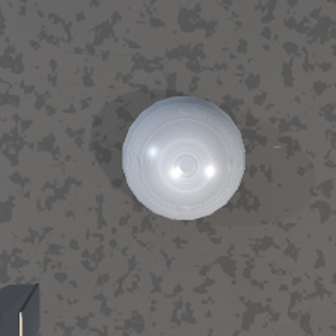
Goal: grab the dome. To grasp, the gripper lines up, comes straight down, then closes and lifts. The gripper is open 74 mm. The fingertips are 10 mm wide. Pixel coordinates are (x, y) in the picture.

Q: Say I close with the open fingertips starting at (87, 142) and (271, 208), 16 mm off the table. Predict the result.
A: It slips out of the fingers as they lift.
